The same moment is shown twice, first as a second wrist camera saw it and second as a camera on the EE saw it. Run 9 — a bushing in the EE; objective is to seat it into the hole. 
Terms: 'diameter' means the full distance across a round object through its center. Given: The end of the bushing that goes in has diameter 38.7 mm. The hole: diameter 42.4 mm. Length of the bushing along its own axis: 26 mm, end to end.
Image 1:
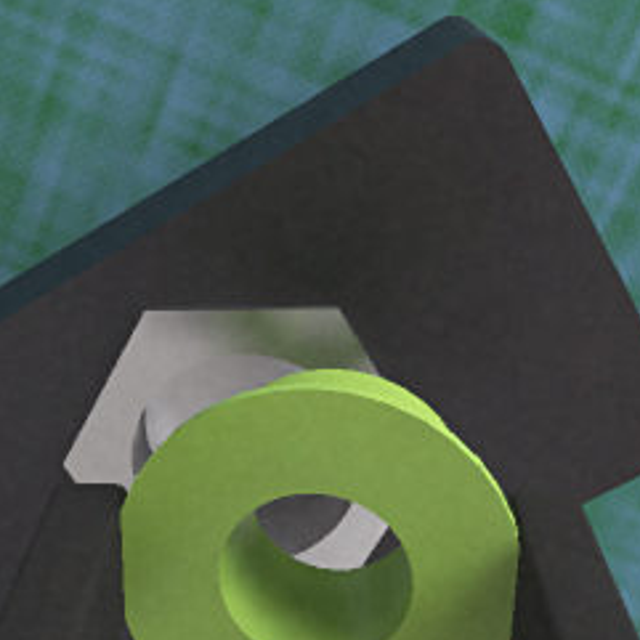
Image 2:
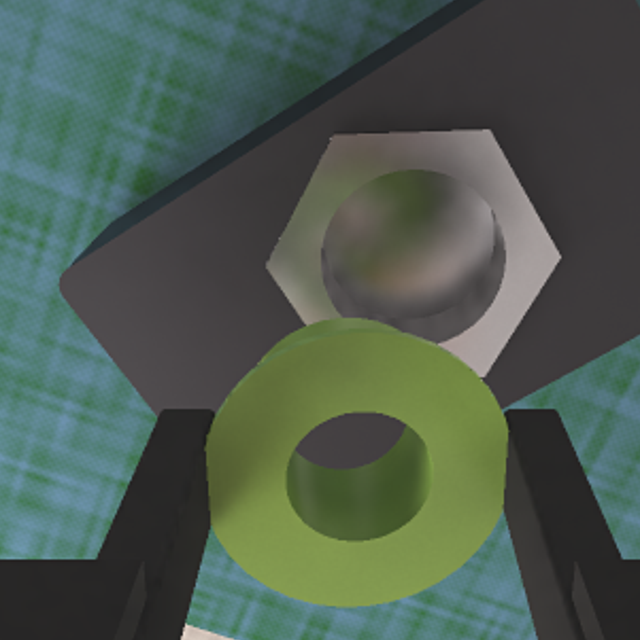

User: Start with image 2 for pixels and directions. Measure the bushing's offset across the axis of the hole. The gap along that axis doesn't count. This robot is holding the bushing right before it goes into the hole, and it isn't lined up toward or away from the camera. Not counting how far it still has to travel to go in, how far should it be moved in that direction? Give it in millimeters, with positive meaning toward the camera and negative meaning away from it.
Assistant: +15.1 mm

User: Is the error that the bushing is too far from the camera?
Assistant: Yes

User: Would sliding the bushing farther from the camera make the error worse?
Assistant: Yes

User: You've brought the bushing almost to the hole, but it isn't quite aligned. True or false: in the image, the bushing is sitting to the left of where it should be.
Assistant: True

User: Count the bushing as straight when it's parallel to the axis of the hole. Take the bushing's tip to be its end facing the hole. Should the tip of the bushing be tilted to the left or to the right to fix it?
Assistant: The tip should be tilted to the right.

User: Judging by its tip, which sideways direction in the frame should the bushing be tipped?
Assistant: Right

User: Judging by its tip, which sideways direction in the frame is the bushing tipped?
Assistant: Left
